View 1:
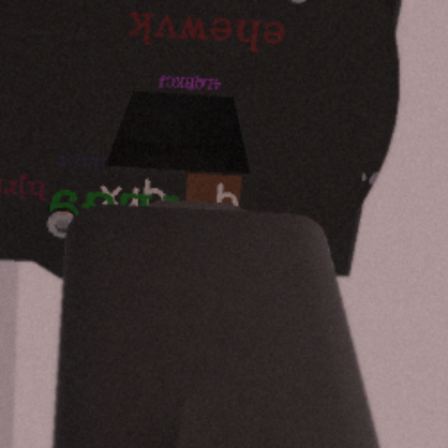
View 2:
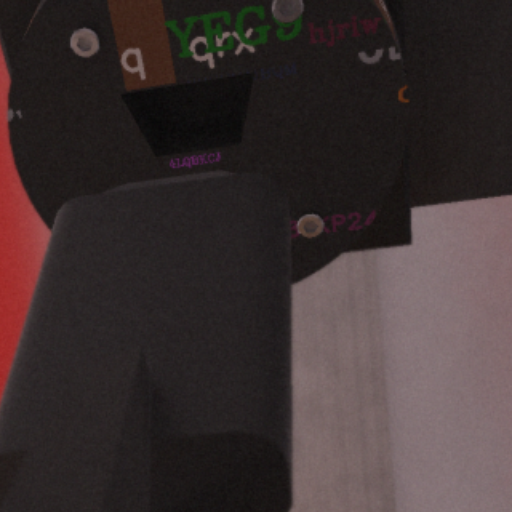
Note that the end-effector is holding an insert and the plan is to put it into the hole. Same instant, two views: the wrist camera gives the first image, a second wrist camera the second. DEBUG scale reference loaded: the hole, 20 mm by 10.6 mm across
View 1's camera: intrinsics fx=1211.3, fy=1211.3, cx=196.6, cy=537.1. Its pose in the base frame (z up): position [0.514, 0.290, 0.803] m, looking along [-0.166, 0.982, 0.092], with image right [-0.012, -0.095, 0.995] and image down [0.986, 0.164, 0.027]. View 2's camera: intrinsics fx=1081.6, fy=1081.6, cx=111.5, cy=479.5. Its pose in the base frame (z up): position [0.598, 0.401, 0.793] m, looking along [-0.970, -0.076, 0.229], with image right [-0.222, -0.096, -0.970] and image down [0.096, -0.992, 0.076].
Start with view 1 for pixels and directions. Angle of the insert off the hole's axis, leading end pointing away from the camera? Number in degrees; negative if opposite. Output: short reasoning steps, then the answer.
If it were straight, the insert would be seen about 29° from end-on
It's seen about 29° from end-on
Its rear end leans 29 - 29 = 0°
Final answer: 0

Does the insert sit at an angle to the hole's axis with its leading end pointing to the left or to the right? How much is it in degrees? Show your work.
Leading end at [192, 226]
30 mm back along its center line: [206, 371]
If it were straight, that would be at [206, 371]
The difference has a component of 0.0 px to the left
At about 9.9 px/mm, that's 0.0 / 9.9 = 0.0 mm
Its rear end leans asin(0.0 / 30) = 0° that way
Final answer: 0°
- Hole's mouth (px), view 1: [180, 132]
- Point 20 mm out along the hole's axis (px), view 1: [187, 204]
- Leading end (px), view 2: [176, 199]
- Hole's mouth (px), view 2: [192, 117]
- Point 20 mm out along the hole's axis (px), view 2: [183, 182]
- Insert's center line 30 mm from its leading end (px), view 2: [157, 330]
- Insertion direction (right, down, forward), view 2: [0.12, -0.68, 0.72]
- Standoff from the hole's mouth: 24.9 mm
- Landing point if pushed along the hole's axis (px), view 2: [188, 116]
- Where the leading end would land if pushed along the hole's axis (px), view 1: [184, 135]
